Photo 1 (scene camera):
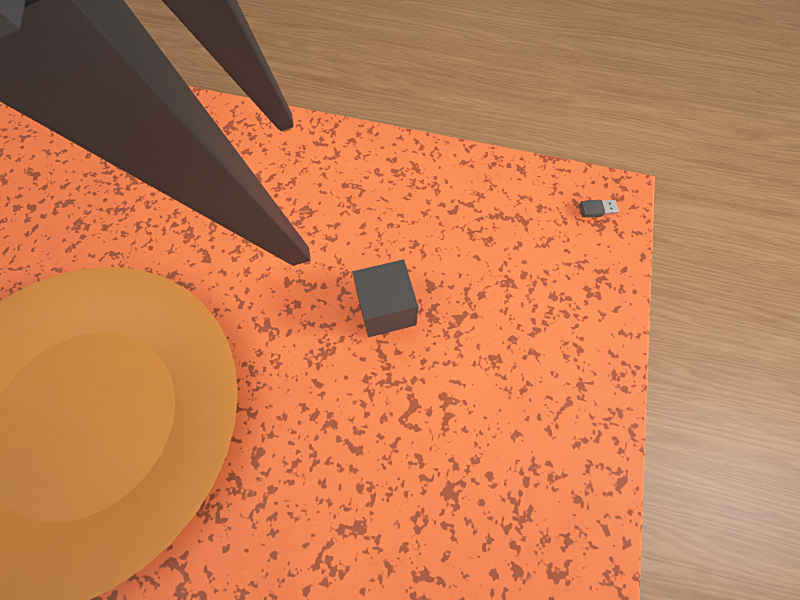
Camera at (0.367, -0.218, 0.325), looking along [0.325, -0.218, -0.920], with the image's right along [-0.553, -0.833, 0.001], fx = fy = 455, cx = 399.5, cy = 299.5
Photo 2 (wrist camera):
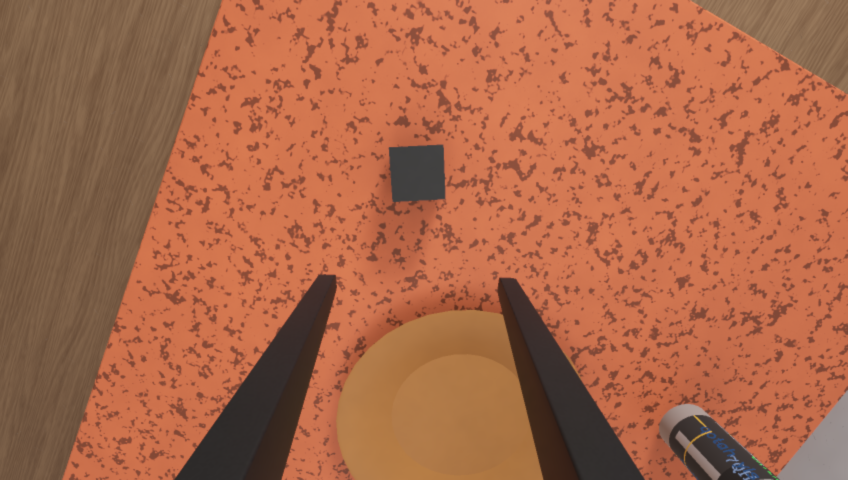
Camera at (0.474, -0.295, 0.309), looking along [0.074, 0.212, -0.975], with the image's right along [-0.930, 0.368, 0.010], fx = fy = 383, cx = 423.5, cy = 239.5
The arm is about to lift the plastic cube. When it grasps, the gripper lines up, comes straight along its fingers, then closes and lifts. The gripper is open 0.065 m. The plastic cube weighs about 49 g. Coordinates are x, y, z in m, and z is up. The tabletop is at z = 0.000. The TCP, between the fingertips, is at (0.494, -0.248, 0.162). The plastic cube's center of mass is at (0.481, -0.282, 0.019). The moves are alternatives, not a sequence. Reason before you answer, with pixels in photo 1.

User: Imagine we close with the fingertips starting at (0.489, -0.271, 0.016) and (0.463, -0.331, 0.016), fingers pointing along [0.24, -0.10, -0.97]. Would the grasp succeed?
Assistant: Open fingertips: (368, 300) and (454, 286)
Their height above the table: 0.016 m
Way in: a finger hits the plastic cube at (361, 301).
Answer: No.

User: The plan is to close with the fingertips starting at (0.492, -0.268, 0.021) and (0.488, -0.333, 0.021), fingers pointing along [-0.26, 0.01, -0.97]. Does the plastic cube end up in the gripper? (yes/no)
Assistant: Open fingertips: (361, 297) and (437, 257)
Their height above the table: 0.021 m
Way in: a finger hits the plastic cube at (354, 279).
Answer: no

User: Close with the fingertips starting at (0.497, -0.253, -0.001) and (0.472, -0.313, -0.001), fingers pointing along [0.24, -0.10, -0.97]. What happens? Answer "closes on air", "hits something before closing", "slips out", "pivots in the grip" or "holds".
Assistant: Open fingertips: (343, 312) and (426, 298)
Their height above the table: -0.001 m
Way in: a finger hits the table at (433, 301).
Answer: hits something before closing

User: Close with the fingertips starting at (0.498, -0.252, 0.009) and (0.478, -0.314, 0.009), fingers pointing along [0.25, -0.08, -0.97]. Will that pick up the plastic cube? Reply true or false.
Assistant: Open fingertips: (340, 308) and (423, 286)
Their height above the table: 0.009 m
Way in: clear.
The fingers overlap it by 0.031 m from their tips.
Width at the pads: 0.037 m
Once gripped, the pads press on it head-on.
Weight: about 49 g
Center of mass: (385, 299)
The pads can hold that.
Answer: true

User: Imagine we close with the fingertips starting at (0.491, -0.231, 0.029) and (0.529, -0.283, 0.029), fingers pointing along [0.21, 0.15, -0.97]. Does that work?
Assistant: Open fingertips: (316, 321) and (351, 244)
Their height above the table: 0.029 m
Way in: clear.
Between the pads: nothing. They close 0.005 m to the side of it.
Answer: No

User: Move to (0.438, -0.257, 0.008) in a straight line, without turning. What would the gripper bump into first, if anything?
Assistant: Path of the gripper's tip: (294, 186) to (390, 369)
Height above the table: 0.162 m to 0.008 m
After 0.133 m, a finger hits the plastic cube at (365, 296).
Answer: The plastic cube

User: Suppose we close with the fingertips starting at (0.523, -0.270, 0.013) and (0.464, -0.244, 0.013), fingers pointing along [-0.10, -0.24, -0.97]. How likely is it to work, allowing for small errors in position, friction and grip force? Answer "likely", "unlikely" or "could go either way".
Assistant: Open fingertips: (343, 268) and (355, 348)
Their height above the table: 0.013 m
Way in: clear.
Between the pads: nothing. They close 0.003 m to the side of it.
Answer: unlikely

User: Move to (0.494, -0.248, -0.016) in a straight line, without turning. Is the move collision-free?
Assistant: Path of the gripper's tip: (294, 186) to (341, 326)
Height above the table: 0.162 m to -0.016 m
After 0.162 m, a finger hits the table at (342, 366).
Answer: No
